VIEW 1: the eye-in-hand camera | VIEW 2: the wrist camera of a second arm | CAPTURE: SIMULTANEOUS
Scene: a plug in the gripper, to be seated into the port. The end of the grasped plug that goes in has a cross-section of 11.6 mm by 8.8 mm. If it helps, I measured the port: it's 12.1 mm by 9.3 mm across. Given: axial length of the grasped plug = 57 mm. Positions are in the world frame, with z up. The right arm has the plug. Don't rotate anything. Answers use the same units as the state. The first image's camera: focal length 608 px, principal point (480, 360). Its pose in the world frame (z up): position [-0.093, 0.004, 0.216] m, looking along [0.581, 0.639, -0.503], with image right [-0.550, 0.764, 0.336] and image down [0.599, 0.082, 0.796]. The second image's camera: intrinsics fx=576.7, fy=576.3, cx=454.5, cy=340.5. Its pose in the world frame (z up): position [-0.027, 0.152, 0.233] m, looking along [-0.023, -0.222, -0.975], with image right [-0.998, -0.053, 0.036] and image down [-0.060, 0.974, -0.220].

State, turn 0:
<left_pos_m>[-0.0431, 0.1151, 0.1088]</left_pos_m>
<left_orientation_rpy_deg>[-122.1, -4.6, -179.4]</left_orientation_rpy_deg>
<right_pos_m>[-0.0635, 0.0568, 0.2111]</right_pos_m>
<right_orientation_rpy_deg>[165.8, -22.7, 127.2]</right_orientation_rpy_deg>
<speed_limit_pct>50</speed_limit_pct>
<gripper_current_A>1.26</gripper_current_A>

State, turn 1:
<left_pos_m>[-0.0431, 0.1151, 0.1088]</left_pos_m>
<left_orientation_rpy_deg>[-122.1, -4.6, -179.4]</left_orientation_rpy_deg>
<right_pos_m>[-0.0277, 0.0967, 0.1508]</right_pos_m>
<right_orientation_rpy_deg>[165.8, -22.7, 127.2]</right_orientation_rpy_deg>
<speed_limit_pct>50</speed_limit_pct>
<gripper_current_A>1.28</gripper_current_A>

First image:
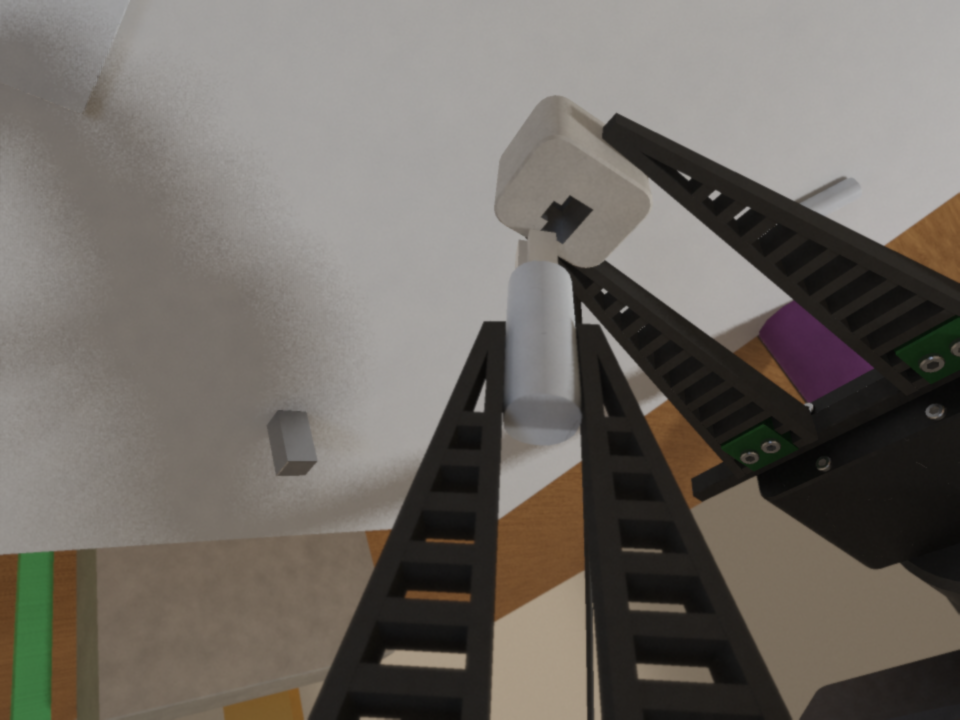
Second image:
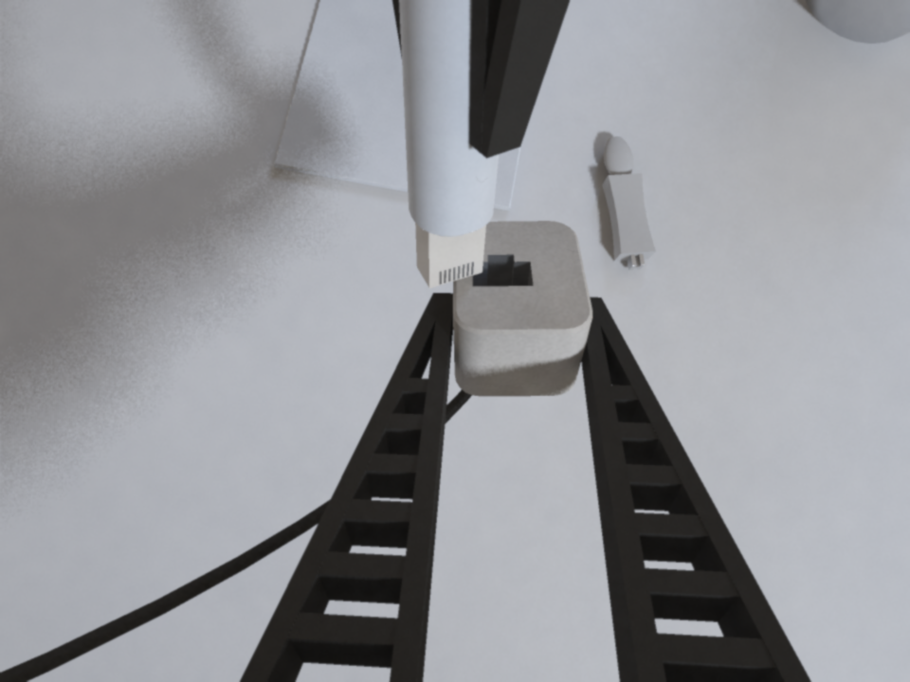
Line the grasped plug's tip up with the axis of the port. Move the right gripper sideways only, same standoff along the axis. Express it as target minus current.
[-0.0107, 0.0000, 0.0008]

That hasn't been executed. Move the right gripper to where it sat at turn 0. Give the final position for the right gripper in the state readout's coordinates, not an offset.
[-0.0635, 0.0568, 0.2111]

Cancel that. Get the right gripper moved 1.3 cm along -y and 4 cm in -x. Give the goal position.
[-0.0677, 0.0837, 0.1508]
